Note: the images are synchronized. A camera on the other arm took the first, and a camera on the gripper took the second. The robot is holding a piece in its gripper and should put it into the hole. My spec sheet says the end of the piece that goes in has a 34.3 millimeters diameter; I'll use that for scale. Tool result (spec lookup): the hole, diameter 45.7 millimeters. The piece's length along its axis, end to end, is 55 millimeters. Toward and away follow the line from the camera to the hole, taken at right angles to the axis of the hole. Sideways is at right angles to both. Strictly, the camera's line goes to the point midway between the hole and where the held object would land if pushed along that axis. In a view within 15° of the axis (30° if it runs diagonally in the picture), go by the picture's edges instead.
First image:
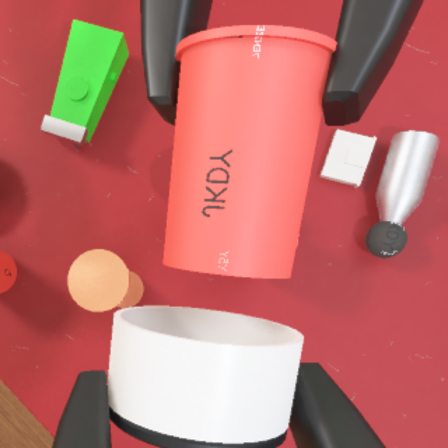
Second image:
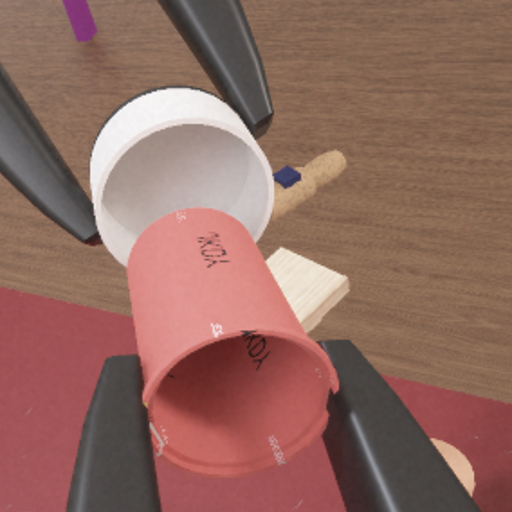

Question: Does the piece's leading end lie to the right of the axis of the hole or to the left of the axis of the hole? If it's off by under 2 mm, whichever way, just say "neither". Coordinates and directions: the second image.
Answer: Left
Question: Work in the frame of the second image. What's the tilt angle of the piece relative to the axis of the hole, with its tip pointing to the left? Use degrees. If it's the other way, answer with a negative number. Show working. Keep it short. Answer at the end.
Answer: Tip at [191, 266]
50 mm back along its center line: [234, 392]
If it were straight, that would be at [234, 392]
The difference has a component of 0.0 px to the left
At about 4.9 px/mm, that's 0.0 / 4.9 = 0.0 mm
Its tail end leans asin(0.0 / 50) = 0° that way
Answer: 0
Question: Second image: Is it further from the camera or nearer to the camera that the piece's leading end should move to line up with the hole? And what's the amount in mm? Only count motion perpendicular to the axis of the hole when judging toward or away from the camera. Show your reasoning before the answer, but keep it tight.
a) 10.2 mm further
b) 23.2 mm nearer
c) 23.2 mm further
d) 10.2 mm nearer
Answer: The second image: tip at [191, 266], hole at [185, 205]
The first image: tip at [225, 269], hole at [205, 323]
Let g be the gap along the axis, d the offset away from the second image's camera, and s the offset to the right in the second image
s ≈ -3.7 mm
In the second image it looks 15.5 mm out along the axis: 0.48 g + 0.88 d + 0.02 s = 15.5
In the first image it looks 15.3 mm out along the axis: 0.98 g + 0.18 d - 0.01 s = 15.3
Solving: g = 13.7 mm, d = 10.2 mm
Answer: d
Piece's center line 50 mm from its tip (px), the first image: [252, 74]
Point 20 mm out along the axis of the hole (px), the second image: [198, 241]
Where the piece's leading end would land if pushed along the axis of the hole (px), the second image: [183, 240]
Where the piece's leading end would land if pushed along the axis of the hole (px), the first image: [218, 318]
